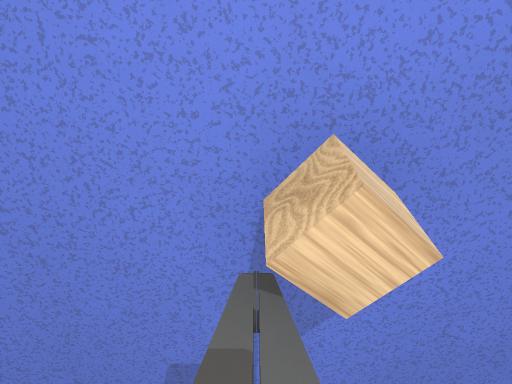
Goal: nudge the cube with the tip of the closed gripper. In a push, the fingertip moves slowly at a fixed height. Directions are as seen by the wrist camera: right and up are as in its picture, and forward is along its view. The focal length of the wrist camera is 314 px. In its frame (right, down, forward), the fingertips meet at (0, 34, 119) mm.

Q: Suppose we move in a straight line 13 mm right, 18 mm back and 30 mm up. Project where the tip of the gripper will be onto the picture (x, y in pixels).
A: (295, 206)

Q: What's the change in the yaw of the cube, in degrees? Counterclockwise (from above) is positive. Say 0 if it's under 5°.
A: -40
